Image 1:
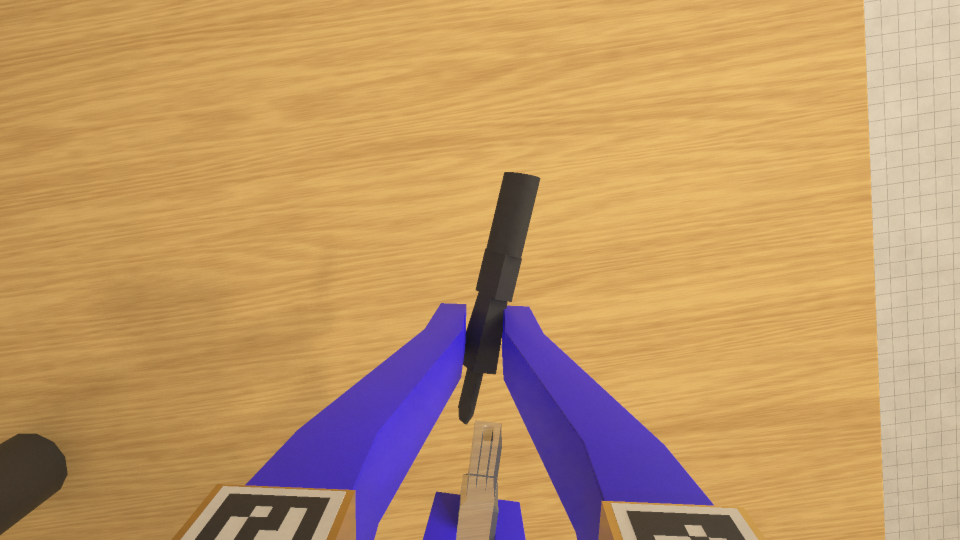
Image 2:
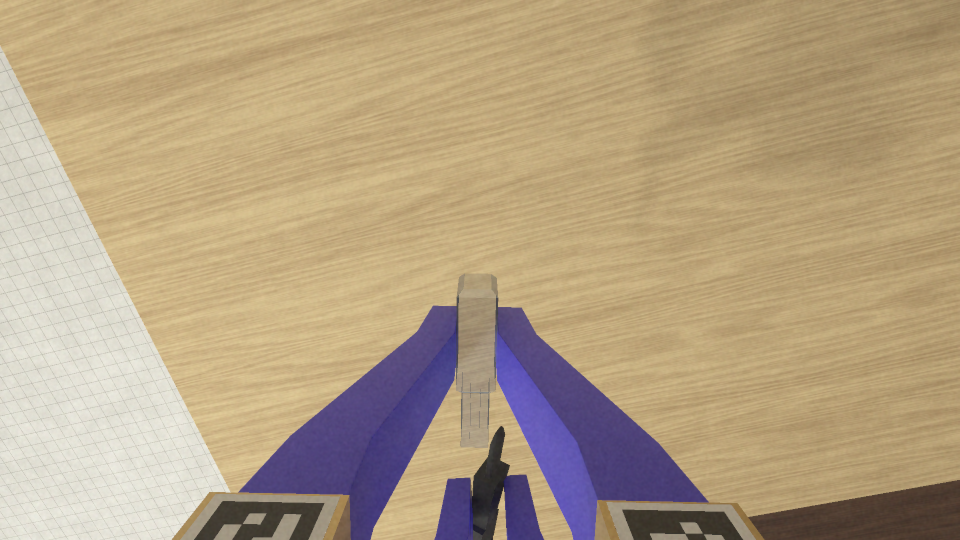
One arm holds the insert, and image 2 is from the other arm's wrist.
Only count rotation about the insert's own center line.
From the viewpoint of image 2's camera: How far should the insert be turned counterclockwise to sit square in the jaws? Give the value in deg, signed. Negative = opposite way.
+28
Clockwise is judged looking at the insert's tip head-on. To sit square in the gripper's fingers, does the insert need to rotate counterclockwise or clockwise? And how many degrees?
28° counterclockwise
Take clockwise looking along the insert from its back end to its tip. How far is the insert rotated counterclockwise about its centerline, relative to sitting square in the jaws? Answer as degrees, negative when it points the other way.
+28
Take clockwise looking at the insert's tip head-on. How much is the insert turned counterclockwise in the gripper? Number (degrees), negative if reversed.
-28
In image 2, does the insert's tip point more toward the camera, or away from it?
toward
